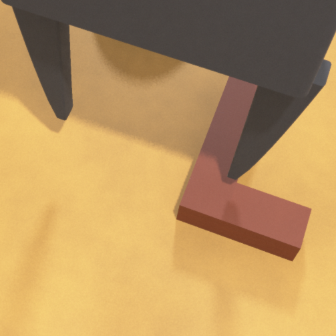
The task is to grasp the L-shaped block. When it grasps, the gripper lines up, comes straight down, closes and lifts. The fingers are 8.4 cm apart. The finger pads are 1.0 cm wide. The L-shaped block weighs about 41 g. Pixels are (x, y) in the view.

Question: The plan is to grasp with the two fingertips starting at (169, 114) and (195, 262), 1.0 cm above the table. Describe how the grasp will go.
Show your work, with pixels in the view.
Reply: Way in: clear.
The fingers overlap it by 0.6 cm from their tips.
They meet a corner or a slope.
That's too steep for friction to hold.
Answer: It slips out as the fingers close.
